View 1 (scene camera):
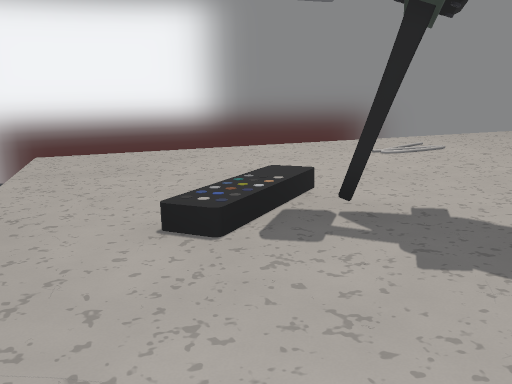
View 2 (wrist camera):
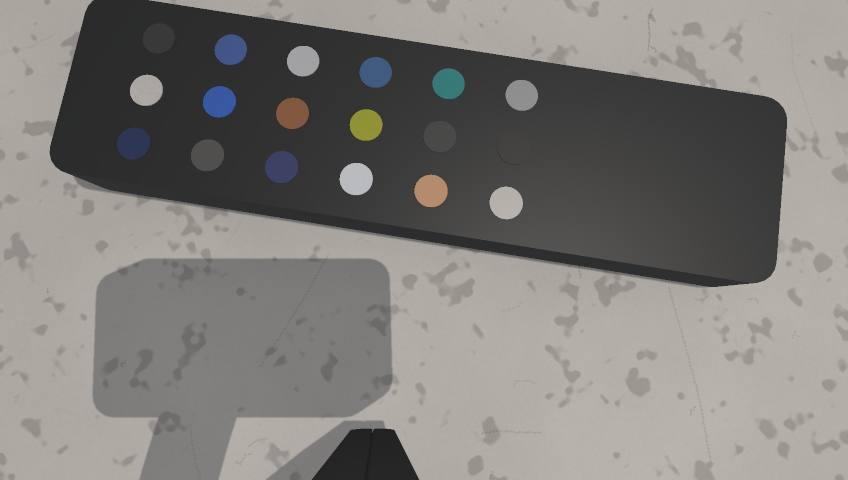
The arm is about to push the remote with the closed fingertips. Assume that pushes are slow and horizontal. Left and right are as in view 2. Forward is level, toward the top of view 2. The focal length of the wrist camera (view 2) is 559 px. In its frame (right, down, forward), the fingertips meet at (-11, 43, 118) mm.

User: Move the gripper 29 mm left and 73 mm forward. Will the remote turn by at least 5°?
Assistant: Yes.

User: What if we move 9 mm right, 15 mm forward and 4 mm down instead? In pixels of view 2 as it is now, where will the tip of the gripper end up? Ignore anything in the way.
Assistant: (416, 368)
